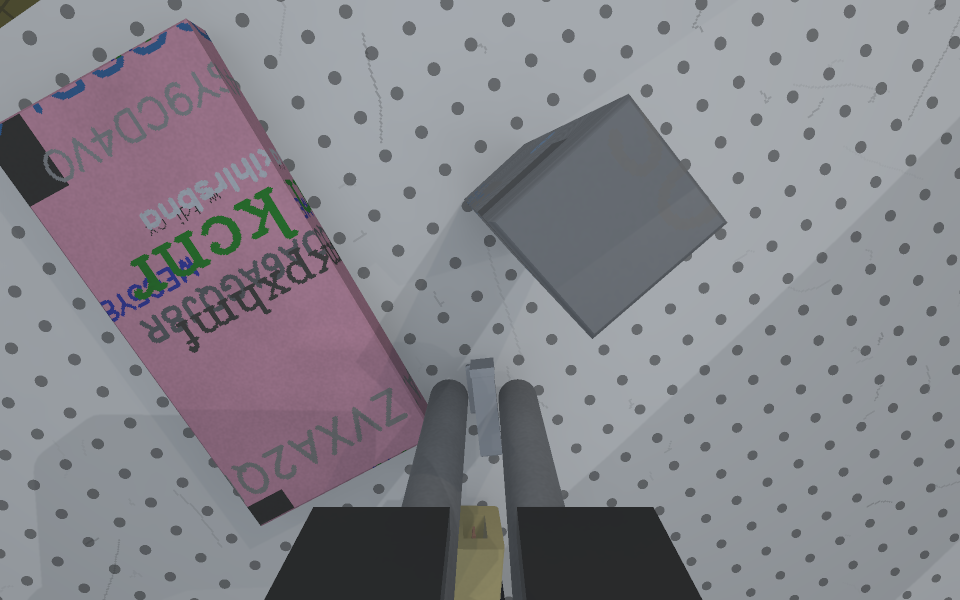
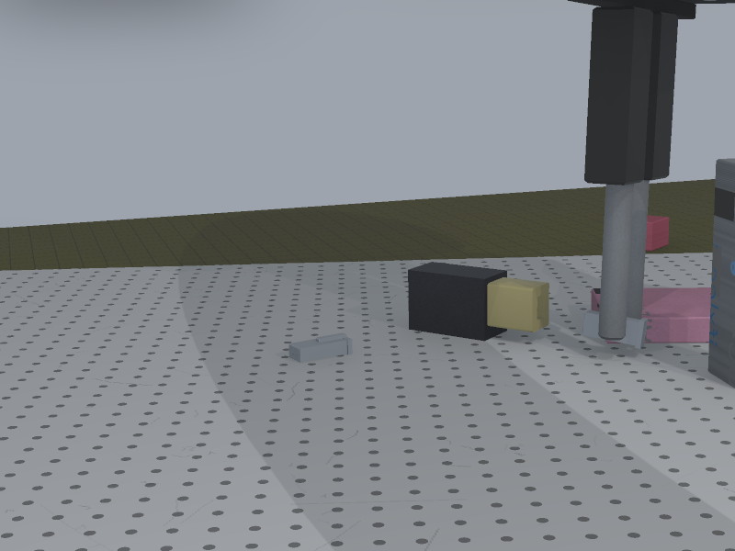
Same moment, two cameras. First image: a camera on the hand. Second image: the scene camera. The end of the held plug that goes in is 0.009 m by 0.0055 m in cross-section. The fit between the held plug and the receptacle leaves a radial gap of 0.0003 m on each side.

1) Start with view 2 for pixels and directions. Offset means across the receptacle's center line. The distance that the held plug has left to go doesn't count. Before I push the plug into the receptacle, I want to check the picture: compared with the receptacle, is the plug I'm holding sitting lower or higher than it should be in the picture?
lower
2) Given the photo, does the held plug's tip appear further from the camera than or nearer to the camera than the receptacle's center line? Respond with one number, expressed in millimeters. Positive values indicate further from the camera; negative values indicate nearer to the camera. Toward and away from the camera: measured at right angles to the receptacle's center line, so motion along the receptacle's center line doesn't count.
-2.3
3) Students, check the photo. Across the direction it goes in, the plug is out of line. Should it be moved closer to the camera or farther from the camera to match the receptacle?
Farther
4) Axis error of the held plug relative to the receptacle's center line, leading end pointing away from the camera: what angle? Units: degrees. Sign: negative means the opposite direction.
-10.9
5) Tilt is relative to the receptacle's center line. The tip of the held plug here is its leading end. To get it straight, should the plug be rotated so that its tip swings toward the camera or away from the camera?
Away from the camera
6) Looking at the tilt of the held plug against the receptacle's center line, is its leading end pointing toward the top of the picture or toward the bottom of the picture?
up
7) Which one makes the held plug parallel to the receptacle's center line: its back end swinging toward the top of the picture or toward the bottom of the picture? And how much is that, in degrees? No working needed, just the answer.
up, 3.2°
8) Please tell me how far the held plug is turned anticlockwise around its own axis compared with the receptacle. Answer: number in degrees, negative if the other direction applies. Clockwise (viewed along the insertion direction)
-4.2
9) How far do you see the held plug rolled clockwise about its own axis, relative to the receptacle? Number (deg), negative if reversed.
4.2
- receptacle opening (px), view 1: (474, 526)
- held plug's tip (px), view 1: (491, 449)
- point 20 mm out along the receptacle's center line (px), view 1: (479, 455)
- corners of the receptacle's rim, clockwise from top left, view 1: (462, 514), (484, 514), (487, 538), (463, 538)
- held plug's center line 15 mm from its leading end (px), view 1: (485, 392)
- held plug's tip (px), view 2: (585, 322)
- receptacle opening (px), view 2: (540, 307)
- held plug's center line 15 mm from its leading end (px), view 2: (623, 329)
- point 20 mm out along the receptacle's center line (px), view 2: (587, 313)
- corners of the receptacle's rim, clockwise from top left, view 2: (537, 297), (544, 293), (544, 317), (537, 320)
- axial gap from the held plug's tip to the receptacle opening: 20.5 mm
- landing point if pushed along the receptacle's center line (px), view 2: (537, 315)
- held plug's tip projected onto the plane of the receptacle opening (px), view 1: (485, 519)
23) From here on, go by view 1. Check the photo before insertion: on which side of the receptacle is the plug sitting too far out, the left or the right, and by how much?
The right, 2.9 mm
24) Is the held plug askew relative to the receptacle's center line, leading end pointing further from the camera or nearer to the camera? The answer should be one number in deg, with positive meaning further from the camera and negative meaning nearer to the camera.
-5.0
